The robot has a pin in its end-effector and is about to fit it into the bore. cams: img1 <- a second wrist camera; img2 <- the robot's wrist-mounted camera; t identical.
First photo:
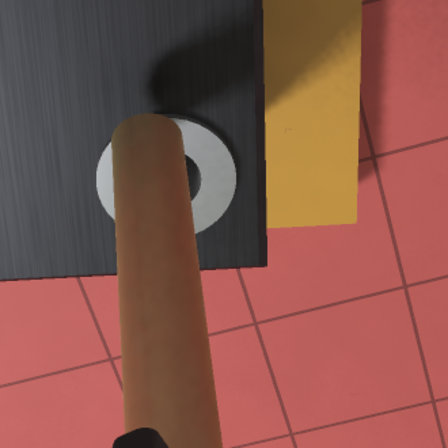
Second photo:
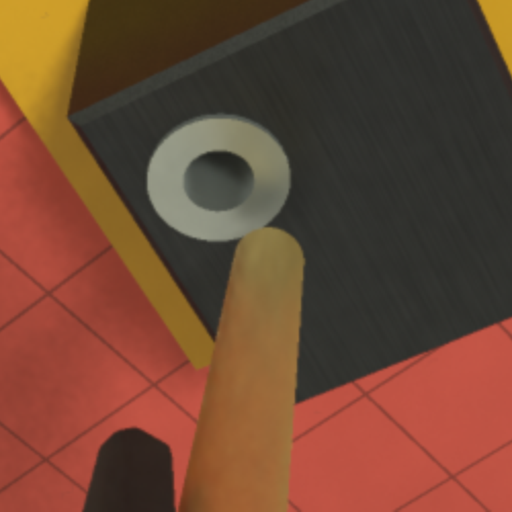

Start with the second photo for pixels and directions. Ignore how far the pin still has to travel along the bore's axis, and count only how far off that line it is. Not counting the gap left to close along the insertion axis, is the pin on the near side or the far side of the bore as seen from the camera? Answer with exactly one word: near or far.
far
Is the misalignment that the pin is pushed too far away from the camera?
Yes
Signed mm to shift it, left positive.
6.5 mm
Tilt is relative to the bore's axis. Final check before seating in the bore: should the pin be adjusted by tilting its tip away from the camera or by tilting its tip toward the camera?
It should be adjusted by tilting its tip 13° toward the camera.
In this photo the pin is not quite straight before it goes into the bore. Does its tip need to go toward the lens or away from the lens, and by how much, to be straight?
Toward the lens, 13°
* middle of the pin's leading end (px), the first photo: [147, 140]
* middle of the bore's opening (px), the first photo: [166, 180]
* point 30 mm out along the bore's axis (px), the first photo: [170, 295]
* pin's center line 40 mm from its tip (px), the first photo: [167, 369]
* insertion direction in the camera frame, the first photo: [-0.01, -0.40, 0.92]
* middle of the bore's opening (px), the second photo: [218, 181]
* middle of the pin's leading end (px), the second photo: [269, 259]
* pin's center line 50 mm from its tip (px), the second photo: [240, 456]
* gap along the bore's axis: 7.9 mm
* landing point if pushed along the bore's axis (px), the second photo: [264, 230]
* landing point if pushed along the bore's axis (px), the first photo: [146, 116]
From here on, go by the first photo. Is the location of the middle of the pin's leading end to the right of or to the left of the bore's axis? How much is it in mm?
left, 2.9 mm
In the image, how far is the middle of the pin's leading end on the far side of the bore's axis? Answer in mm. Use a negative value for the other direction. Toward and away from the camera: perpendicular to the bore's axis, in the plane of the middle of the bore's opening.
-11.7
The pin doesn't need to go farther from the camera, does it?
Yes, it does.
